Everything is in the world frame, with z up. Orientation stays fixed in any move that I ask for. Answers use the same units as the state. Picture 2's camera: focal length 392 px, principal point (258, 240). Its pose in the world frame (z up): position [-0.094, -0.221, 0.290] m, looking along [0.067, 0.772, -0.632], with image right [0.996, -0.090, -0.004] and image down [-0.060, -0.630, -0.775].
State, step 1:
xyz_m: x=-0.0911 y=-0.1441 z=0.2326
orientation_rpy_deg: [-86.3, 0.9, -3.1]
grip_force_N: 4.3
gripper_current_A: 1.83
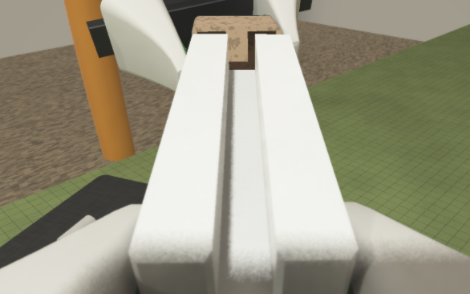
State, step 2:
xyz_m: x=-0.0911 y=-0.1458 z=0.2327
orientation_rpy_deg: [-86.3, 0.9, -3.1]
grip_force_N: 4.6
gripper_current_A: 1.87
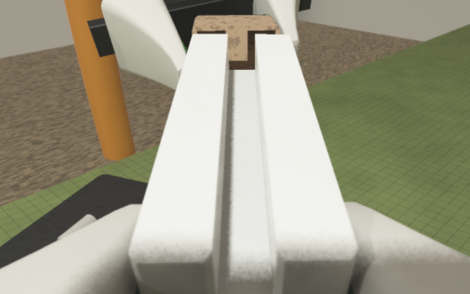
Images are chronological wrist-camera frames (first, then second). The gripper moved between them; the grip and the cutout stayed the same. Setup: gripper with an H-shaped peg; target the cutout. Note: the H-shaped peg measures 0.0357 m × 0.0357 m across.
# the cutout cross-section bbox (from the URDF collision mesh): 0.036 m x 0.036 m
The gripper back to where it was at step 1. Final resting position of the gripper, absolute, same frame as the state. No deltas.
x=-0.0911 y=-0.1441 z=0.2326
